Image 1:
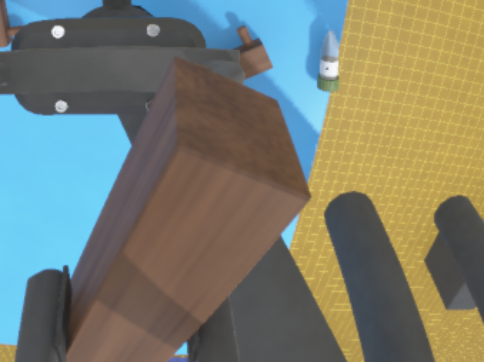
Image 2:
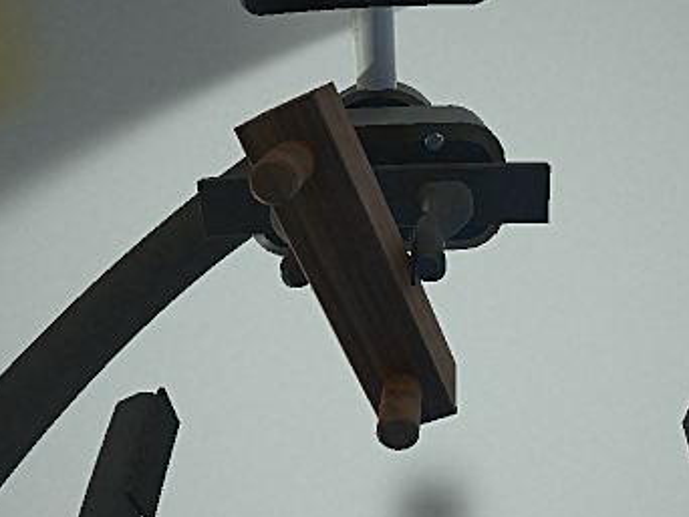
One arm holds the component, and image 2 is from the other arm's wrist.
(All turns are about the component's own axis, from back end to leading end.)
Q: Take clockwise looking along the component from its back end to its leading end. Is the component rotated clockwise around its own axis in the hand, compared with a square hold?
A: Yes

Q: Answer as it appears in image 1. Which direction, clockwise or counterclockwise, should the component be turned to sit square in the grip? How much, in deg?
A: 20° counterclockwise

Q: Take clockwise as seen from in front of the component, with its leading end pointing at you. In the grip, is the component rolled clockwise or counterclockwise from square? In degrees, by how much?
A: 20° counterclockwise

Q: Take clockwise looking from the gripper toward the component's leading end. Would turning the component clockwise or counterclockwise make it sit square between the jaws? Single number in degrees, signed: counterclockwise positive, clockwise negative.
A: 20
